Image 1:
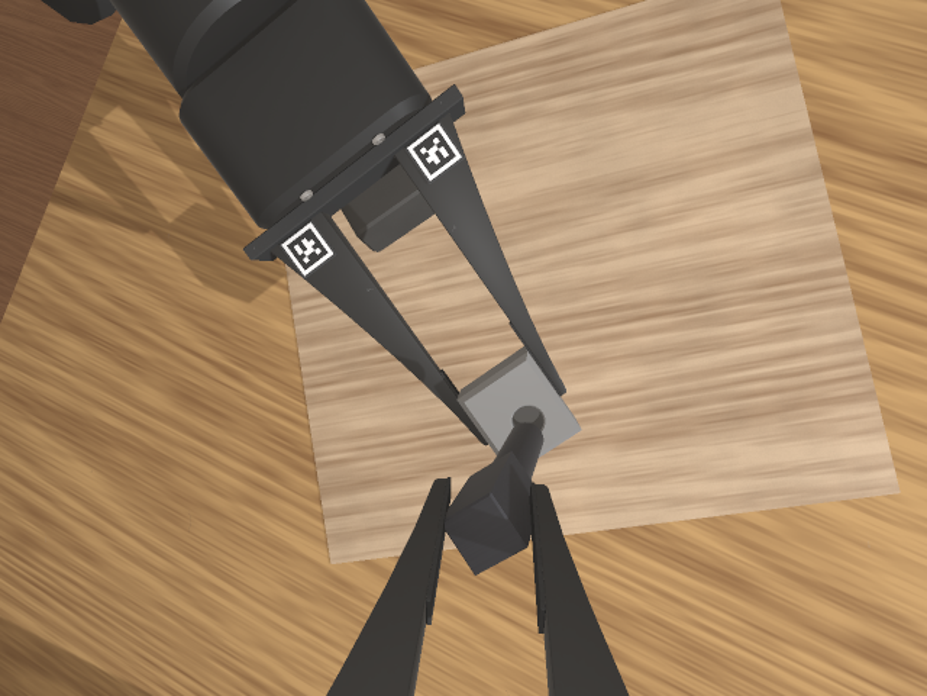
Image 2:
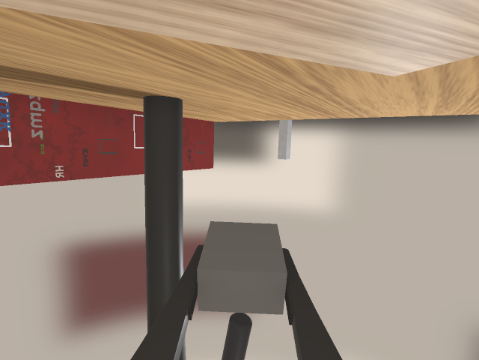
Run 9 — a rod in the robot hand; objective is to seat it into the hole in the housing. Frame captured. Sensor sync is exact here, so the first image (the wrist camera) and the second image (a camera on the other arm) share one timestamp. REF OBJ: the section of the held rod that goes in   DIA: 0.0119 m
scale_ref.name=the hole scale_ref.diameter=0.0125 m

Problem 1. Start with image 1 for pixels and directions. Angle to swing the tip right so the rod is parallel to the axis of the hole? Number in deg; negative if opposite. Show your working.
Tip at x=526, y=437
50 mm back along its center line: x=501, y=493
If it were straight, that would be at x=537, y=496
The difference has a component of 34.6 px left
At about 3.93 px/mm, that's 34.6 / 3.93 = 8.8 mm
Its rear end leans asin(8.8 / 50) = 10° that way, so its tip points right
Answer: -10
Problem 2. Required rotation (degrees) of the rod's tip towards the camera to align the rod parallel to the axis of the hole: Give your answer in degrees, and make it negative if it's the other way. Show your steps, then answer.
Tip at x=526, y=437
50 mm back along its center line: x=501, y=493
If it were straight, that would be at x=537, y=496
The difference has a component of 7.7 px towards the camera
At about 3.78 px/mm, that's 7.7 / 3.78 = 2.0 mm
Its rear end leans asin(2.0 / 50) = 2° that way, so its tip points away from the camera
Answer: 2
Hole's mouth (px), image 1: x=527, y=421
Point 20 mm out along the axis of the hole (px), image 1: x=530, y=436
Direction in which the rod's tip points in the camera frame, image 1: [0.25, -0.12, 0.96]
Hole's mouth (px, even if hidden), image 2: x=244, y=278
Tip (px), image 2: x=241, y=318
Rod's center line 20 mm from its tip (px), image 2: x=234, y=350
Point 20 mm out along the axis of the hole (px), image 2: x=243, y=311
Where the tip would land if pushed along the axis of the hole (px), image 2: x=242, y=280
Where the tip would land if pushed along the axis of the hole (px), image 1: x=523, y=420
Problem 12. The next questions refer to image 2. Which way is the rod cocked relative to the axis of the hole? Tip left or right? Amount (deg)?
Right, 8°
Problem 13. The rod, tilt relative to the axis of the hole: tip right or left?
Right
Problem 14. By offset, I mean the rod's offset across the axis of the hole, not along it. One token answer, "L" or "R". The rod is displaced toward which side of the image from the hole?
L
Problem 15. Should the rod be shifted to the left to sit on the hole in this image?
No
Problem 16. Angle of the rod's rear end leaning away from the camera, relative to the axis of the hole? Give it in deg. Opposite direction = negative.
-6
